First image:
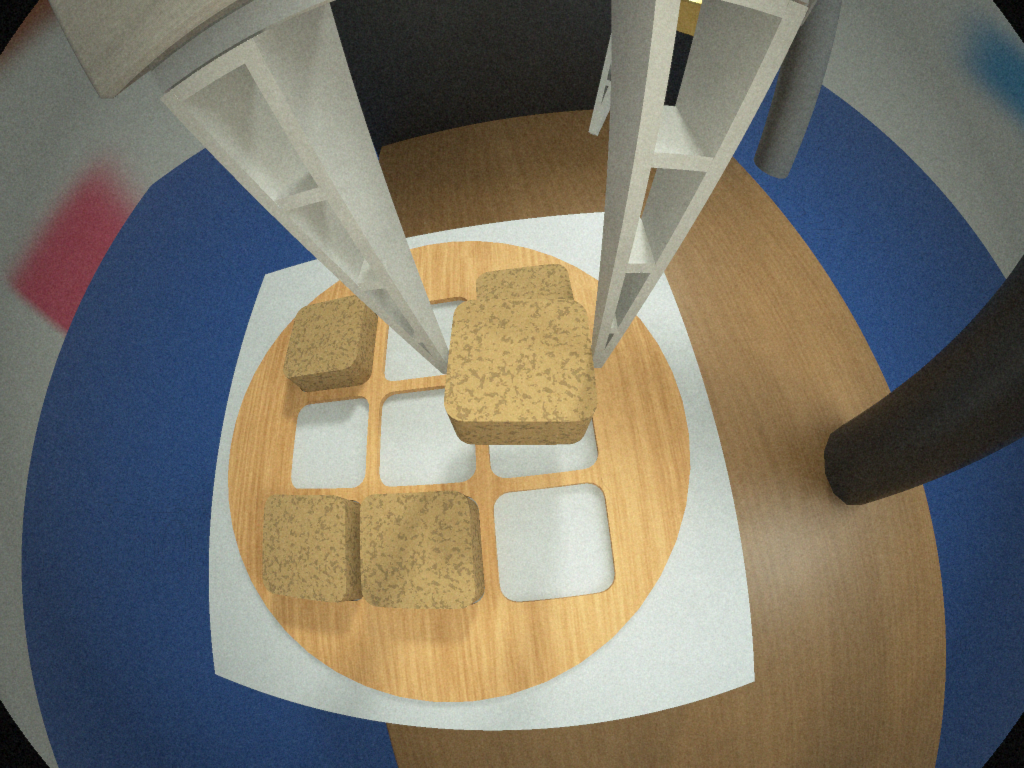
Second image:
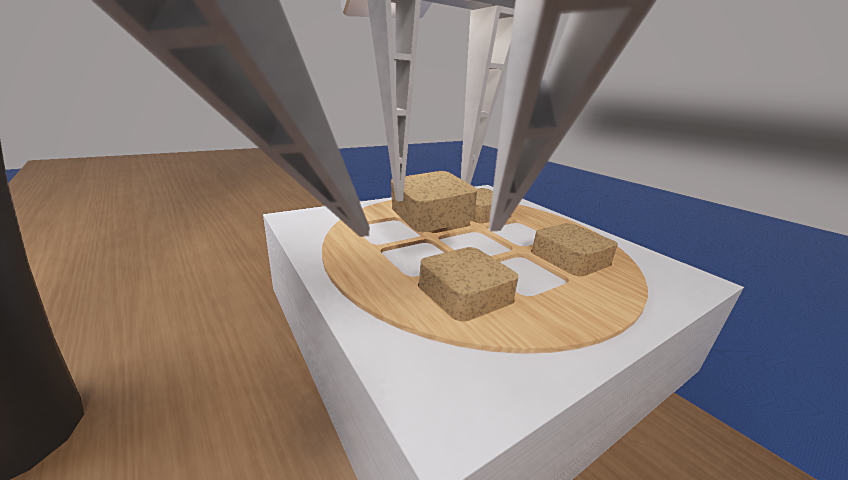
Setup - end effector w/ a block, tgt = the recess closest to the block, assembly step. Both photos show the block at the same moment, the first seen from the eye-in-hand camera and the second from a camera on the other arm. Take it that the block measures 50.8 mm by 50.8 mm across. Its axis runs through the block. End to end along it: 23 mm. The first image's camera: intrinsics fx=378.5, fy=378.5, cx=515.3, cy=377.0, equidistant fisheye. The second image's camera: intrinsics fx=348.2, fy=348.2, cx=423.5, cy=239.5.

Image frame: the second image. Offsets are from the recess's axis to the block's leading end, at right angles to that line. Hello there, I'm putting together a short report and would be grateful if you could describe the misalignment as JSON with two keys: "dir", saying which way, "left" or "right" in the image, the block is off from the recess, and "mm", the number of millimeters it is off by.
{"dir": "right", "mm": 6.9}

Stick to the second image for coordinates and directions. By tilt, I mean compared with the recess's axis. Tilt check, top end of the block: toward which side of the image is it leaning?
Left

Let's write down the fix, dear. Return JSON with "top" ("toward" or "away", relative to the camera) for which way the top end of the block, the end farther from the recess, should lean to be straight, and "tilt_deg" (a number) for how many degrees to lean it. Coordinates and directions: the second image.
{"top": "away", "tilt_deg": 5}

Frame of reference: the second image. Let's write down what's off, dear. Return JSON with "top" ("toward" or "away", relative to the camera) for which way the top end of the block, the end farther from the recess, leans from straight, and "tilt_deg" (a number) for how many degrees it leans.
{"top": "toward", "tilt_deg": 5}

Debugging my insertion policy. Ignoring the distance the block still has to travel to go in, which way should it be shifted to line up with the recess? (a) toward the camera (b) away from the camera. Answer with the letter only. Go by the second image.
a

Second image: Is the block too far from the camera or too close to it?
Too far from the camera, by 0.9 mm.

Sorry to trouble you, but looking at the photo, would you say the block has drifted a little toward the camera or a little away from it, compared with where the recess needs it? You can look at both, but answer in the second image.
away

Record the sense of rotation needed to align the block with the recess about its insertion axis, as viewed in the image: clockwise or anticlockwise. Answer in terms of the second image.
anticlockwise

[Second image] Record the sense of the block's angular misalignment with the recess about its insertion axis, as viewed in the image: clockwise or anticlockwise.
clockwise

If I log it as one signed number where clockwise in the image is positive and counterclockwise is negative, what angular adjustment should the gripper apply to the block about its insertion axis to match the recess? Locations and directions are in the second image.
-5°
